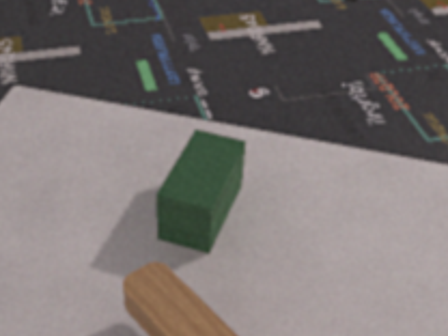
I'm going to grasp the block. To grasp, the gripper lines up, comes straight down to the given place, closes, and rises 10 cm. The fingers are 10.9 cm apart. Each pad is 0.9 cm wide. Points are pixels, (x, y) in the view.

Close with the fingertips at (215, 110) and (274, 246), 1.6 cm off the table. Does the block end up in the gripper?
No.
